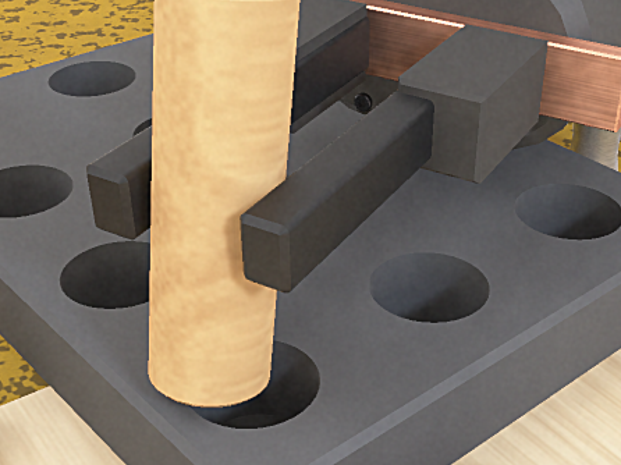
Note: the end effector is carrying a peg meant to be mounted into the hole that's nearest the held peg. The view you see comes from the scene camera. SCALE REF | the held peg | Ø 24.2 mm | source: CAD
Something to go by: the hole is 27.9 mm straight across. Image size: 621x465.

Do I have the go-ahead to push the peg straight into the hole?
No. Swing the peg's upper end 6.8° left and 8.2° to the near side, pivoting on its bottom. Shift the peg 8 mm right. Then push it straight in.

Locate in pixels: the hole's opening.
(251, 381)

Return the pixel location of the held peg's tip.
(209, 377)

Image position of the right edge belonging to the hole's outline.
(319, 375)

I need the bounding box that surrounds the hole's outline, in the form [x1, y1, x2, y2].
[183, 338, 320, 428]

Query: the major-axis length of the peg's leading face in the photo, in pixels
109

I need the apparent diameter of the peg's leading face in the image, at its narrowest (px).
57

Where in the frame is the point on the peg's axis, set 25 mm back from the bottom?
(214, 265)

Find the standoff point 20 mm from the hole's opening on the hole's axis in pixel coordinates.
(246, 302)

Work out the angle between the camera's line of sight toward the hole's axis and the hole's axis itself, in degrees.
49.2

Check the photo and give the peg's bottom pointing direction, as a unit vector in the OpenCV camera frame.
[-0.10, 0.89, 0.45]

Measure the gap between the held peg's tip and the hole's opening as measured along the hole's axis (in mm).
2

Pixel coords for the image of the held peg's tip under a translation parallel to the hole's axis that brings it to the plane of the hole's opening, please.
(210, 385)
